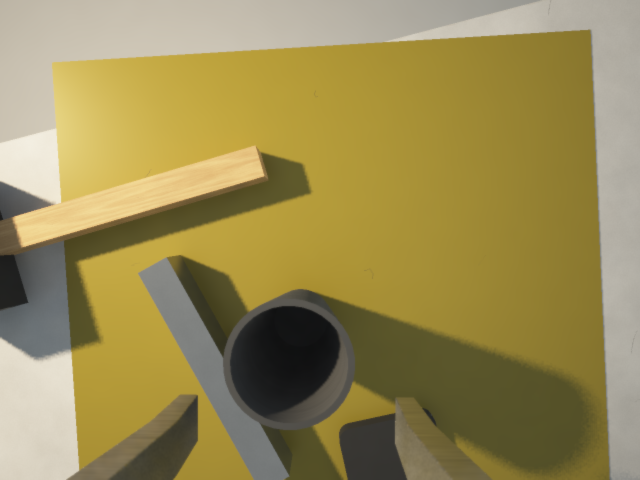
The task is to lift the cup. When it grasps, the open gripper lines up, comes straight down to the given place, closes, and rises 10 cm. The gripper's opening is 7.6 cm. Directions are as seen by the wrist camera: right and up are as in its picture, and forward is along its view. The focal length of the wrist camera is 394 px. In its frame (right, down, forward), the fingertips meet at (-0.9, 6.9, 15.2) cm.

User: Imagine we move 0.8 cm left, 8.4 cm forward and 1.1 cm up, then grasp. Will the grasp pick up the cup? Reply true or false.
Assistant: true

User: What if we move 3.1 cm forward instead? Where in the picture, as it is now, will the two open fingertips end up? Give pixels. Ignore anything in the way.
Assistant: (218, 388) and (382, 390)

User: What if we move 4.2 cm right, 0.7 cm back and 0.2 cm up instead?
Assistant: (305, 419) and (512, 422)

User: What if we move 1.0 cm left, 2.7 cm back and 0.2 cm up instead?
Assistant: (141, 449) and (380, 452)
